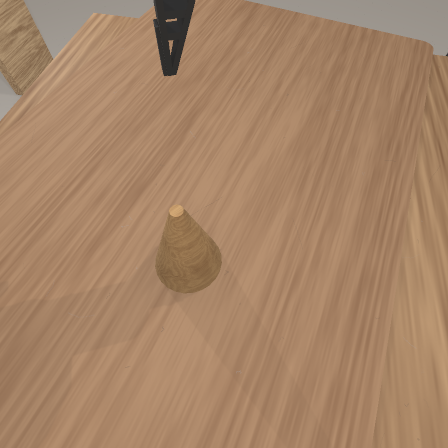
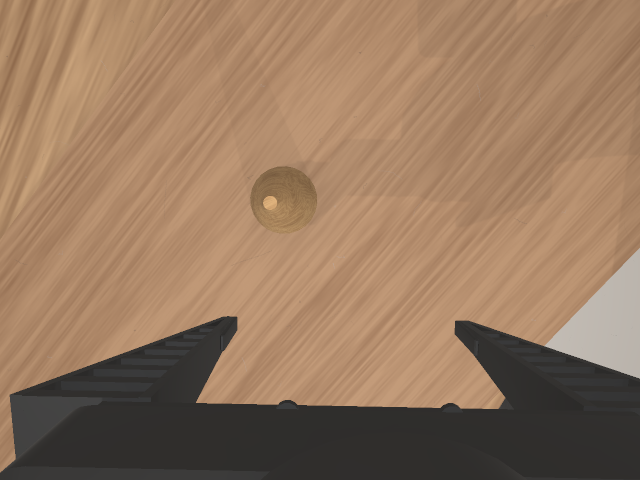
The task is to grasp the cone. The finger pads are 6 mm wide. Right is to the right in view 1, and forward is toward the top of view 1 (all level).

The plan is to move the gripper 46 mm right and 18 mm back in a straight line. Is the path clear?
Yes
